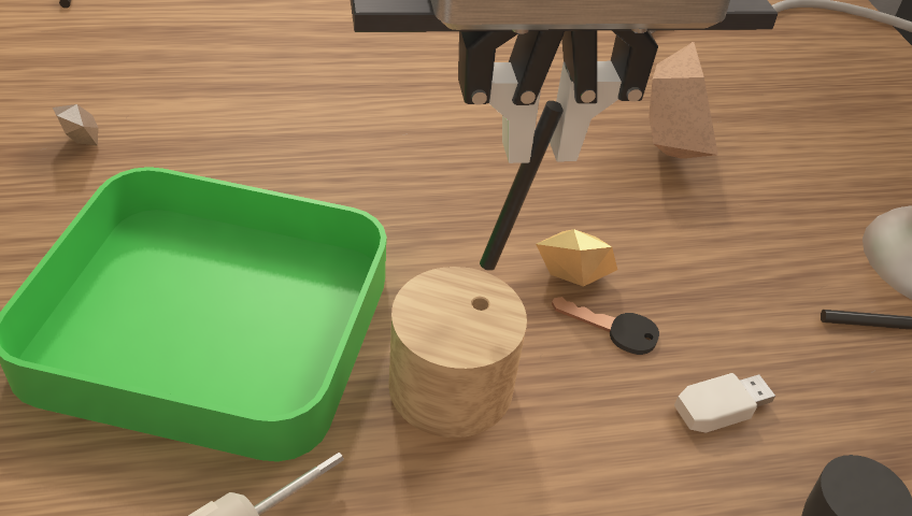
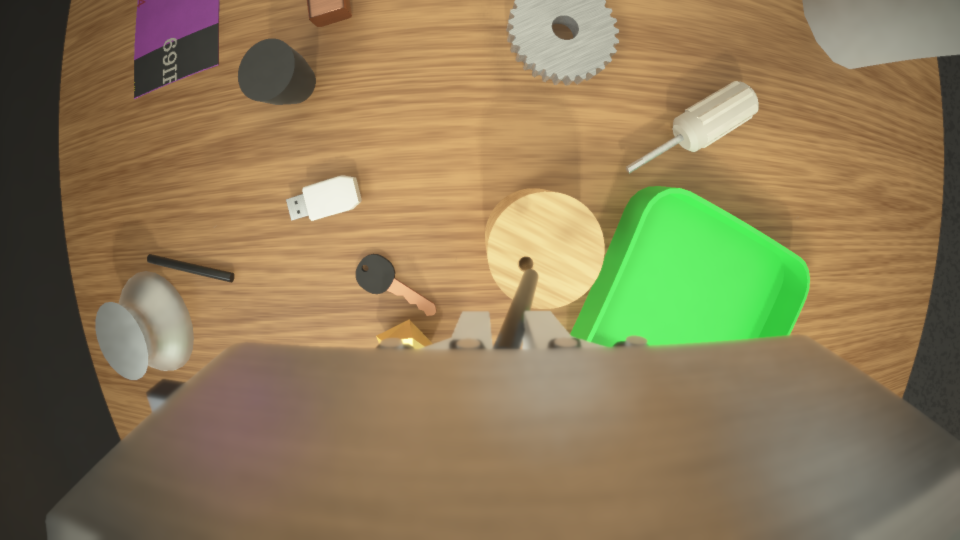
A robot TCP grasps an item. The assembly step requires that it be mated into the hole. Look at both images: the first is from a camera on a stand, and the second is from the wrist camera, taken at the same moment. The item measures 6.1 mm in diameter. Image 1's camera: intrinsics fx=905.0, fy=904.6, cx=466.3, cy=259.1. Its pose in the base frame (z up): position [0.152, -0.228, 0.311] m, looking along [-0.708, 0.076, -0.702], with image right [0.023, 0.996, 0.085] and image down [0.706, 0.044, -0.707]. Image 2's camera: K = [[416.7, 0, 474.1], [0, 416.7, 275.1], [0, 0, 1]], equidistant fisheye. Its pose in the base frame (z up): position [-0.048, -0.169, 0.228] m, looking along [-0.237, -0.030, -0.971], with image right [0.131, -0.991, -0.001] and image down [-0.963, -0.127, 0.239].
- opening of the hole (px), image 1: (480, 303)
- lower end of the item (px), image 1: (487, 264)
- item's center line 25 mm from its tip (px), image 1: (509, 214)
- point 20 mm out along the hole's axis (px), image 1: (485, 266)
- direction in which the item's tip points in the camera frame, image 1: [-0.29, 0.71, 0.64]
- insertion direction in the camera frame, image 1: [-0.09, 0.71, 0.70]
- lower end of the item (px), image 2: (530, 276)
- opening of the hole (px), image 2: (526, 263)
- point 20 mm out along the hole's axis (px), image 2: (532, 274)
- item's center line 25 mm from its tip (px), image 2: (524, 296)
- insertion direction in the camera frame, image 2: [0.00, -0.24, 0.97]
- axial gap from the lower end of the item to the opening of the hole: 0.0204 m
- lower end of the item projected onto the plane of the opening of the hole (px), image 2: (524, 265)
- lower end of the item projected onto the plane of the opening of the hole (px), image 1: (482, 302)

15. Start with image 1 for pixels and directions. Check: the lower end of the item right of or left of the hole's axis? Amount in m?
right, 0.0006 m

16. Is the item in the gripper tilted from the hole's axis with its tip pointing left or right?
left

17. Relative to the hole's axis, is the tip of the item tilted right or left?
left

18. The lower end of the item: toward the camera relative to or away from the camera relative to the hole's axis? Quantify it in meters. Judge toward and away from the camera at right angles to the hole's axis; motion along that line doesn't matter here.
away, 0.0008 m

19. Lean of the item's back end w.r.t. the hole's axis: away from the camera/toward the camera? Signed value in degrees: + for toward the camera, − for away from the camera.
-4

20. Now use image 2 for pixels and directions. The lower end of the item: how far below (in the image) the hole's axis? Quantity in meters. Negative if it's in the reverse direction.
0.0006

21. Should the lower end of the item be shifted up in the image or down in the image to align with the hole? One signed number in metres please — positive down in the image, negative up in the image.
-0.0006
